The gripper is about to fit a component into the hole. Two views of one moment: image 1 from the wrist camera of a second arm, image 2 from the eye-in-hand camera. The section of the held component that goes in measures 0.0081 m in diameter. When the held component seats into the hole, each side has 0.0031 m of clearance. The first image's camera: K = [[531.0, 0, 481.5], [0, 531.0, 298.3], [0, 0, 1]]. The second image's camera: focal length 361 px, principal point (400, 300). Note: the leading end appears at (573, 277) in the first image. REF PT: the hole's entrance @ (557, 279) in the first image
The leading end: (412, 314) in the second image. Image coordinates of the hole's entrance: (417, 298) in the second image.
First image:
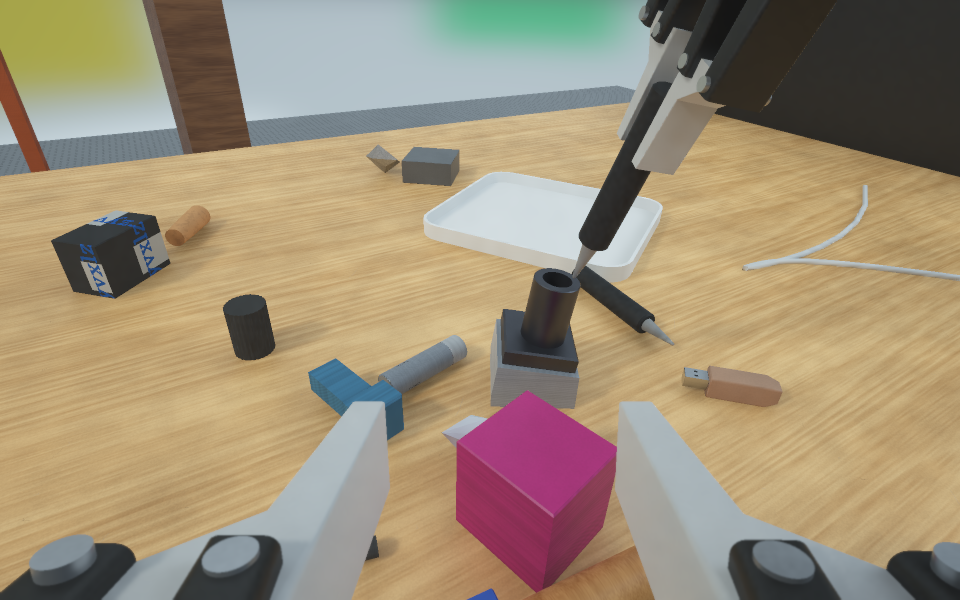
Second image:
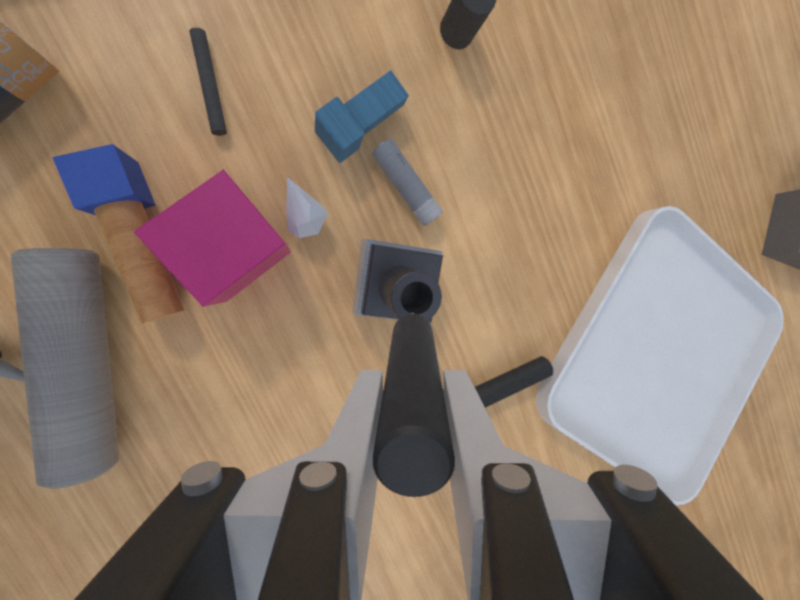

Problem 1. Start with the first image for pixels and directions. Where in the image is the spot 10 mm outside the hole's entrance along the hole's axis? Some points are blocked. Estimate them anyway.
(562, 261)

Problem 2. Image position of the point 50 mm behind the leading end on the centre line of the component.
(620, 189)

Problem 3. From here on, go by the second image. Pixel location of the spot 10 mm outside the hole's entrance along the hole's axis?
(423, 302)

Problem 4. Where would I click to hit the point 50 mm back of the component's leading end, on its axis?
(412, 363)

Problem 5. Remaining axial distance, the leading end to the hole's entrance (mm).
3.4 mm

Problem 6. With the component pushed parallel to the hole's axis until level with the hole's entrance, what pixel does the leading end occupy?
(410, 313)

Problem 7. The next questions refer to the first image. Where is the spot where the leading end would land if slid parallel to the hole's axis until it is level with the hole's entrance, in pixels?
(572, 283)

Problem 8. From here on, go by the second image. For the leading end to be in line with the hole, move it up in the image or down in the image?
Up

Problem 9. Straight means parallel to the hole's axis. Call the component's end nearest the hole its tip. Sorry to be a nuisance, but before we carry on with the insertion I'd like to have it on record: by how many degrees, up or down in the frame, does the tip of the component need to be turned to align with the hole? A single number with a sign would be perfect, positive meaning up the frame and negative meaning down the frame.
-3.5°

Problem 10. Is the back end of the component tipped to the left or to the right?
left
